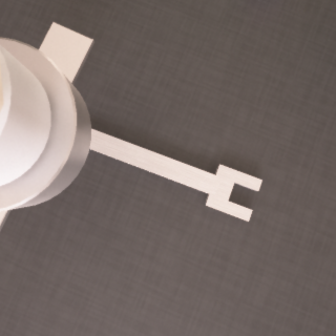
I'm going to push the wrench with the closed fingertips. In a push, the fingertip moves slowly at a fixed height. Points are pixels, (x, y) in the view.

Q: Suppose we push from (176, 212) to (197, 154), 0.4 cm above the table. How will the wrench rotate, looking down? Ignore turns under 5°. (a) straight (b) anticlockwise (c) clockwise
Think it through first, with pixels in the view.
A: In the view, it goes mostly up.
The center of mass is at (155, 163).
The push's line passes right of the center of mass.
Pushing up, right of the center of mass, turns it counterclockwise.
Answer: b
